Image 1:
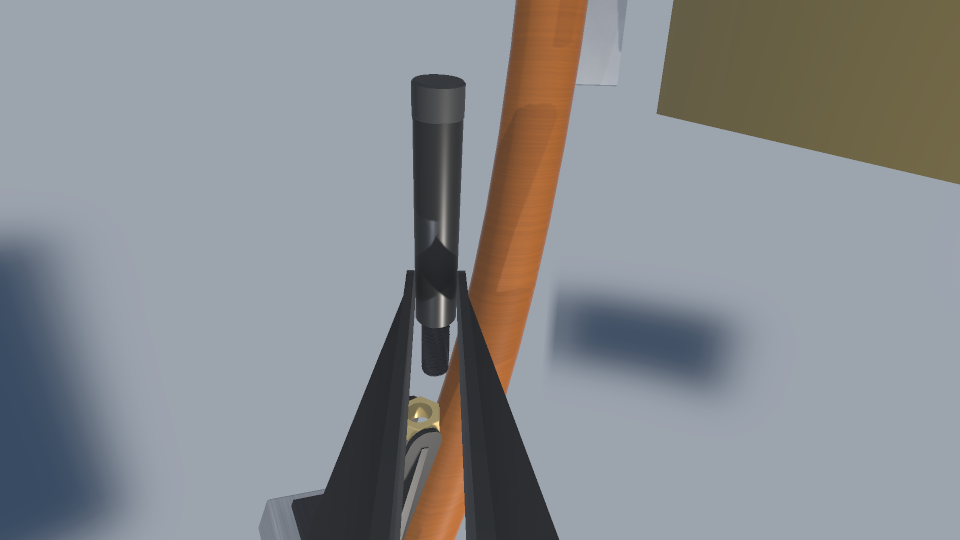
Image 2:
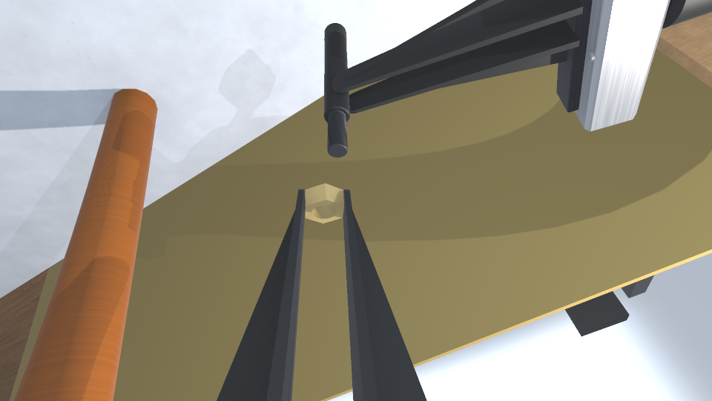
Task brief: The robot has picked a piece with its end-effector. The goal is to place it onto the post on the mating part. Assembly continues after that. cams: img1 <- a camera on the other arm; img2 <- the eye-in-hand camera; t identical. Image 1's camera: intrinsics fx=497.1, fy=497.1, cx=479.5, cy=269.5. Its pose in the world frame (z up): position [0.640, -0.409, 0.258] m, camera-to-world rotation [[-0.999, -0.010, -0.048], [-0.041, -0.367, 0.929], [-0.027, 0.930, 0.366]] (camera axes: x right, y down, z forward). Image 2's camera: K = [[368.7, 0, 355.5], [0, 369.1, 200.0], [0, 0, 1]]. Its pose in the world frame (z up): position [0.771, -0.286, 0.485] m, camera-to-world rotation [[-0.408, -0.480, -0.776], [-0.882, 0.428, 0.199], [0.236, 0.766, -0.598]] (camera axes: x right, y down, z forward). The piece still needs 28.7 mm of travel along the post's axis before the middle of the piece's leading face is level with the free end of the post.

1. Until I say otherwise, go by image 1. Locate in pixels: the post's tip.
[435, 367]
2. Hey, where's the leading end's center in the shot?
[419, 412]
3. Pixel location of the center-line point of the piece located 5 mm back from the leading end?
[419, 421]
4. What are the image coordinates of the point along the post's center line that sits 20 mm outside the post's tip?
[434, 405]
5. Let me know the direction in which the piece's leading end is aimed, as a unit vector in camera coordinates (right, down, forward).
[0.03, -0.86, -0.51]
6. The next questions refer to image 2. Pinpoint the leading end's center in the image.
[323, 195]
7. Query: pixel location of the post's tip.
[337, 151]
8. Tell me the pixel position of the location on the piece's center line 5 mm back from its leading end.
[324, 205]
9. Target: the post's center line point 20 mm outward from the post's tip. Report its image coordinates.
[338, 184]
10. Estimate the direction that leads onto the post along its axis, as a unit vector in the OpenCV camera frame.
[-0.04, -0.83, 0.56]
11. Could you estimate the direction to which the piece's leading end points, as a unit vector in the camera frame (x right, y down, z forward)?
[-0.09, -0.83, 0.56]
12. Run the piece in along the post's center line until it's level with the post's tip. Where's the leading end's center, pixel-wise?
[324, 146]
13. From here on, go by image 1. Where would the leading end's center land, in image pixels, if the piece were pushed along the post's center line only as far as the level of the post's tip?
[418, 359]
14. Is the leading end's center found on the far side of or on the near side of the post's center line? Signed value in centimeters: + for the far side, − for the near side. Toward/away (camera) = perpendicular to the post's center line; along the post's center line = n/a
+0.44
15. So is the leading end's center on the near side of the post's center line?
No
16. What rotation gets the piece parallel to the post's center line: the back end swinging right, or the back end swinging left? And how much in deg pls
Left, 1.3°
